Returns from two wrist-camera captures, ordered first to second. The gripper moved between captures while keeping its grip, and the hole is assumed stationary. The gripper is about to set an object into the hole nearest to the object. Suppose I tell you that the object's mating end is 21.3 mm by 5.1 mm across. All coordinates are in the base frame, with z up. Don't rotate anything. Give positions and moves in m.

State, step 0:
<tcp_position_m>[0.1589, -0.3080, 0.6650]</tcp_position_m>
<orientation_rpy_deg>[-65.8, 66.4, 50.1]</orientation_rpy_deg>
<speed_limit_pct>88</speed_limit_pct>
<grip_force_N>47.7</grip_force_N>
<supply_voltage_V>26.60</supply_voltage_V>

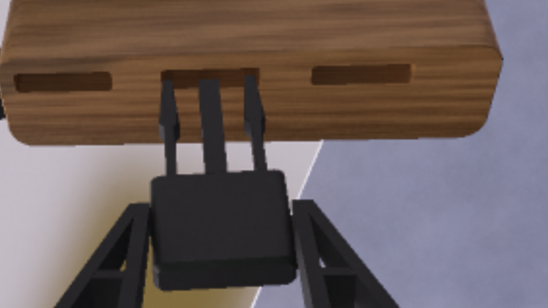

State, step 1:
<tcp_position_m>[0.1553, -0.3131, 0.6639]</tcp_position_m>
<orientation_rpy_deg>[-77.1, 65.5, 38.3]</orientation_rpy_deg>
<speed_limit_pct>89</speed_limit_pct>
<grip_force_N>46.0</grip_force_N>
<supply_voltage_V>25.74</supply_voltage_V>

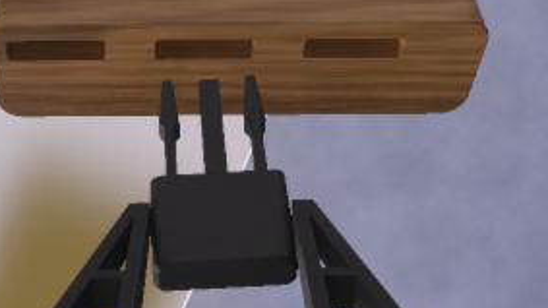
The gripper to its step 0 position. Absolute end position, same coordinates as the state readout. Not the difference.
[0.1589, -0.3080, 0.6650]
